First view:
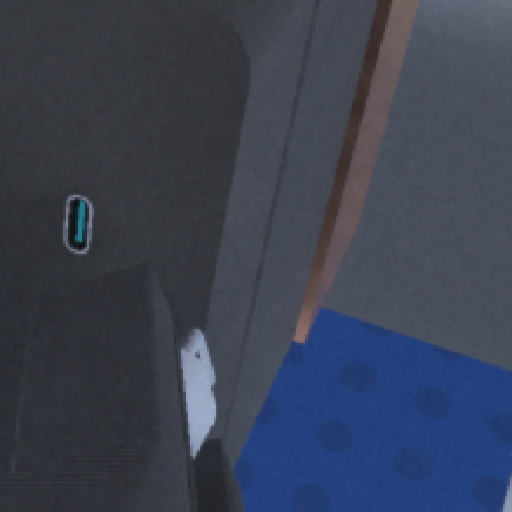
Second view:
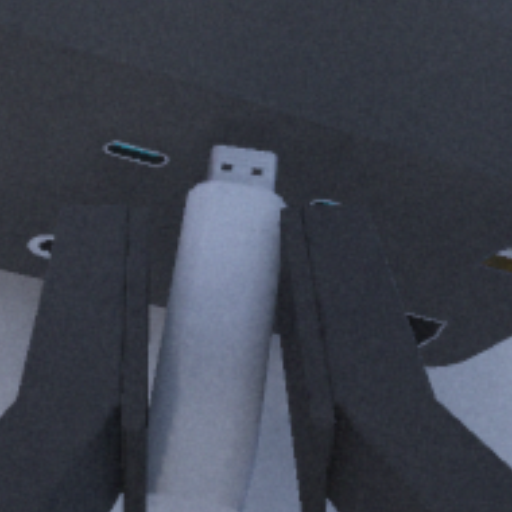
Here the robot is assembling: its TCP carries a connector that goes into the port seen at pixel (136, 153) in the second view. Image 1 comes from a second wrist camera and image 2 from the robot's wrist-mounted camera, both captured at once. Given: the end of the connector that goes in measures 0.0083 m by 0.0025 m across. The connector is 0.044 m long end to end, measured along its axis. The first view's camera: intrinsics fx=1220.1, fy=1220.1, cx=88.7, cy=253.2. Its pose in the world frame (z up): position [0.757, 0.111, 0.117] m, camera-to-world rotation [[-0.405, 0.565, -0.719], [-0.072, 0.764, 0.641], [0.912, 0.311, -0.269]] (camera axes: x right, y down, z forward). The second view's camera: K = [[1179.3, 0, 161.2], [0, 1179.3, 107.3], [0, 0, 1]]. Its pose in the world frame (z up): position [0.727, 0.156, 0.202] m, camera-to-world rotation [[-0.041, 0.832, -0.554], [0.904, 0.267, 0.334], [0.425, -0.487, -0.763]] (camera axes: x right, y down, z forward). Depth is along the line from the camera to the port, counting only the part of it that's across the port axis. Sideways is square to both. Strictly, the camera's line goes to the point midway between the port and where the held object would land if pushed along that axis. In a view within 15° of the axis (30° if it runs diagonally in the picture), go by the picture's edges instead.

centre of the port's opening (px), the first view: (78, 224)
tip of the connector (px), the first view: (200, 356)
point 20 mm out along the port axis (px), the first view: (8, 318)
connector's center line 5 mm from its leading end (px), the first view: (187, 378)
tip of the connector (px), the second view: (244, 153)
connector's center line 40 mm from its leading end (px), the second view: (196, 470)
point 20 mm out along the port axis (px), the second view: (128, 285)
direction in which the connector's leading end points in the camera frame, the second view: [0.17, -0.79, 0.59]
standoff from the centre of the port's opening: 10 mm
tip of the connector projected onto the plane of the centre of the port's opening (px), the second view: (244, 89)
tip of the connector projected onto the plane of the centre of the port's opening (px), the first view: (225, 309)
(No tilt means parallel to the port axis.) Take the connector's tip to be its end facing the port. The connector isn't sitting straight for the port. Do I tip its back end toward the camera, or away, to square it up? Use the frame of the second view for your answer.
Away
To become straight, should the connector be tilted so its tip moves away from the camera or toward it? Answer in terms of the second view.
It should be tilted so its tip moves toward the camera.
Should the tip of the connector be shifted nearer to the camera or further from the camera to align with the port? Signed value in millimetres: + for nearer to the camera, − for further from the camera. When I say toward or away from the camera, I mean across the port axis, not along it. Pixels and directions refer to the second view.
-17
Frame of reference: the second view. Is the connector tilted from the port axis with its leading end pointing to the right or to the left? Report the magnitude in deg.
right, 7°
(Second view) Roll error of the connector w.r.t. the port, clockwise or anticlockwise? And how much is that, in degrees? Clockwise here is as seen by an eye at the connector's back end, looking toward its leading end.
anticlockwise, 25°
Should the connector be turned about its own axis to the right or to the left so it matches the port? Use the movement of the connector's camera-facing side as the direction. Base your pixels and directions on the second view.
right
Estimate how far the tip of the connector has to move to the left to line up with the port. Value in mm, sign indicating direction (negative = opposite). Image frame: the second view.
+14
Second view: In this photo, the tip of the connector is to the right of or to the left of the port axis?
right
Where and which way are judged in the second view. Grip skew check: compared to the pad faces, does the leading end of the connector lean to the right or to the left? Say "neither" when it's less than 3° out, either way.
right
